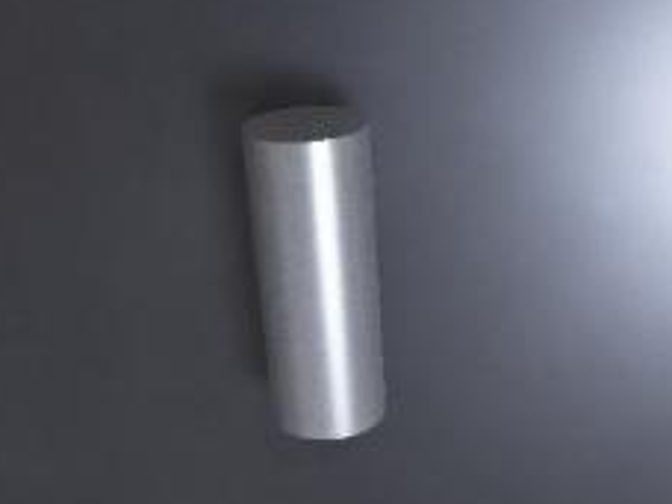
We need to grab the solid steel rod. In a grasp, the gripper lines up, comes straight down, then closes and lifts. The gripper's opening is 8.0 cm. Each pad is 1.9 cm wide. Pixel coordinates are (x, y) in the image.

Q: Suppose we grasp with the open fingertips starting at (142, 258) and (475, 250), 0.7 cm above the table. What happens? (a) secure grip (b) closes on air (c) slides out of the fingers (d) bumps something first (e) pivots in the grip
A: a
